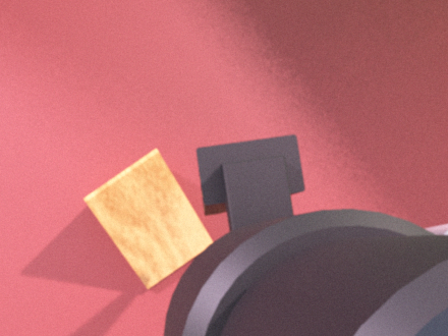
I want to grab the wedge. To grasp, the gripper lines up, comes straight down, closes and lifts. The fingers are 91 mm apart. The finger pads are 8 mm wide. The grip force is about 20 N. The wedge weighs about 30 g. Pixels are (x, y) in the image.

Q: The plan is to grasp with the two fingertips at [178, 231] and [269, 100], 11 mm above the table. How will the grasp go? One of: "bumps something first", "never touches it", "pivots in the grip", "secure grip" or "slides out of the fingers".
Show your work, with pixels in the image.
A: Way in: a finger hits the wedge at [174, 228].
Answer: bumps something first
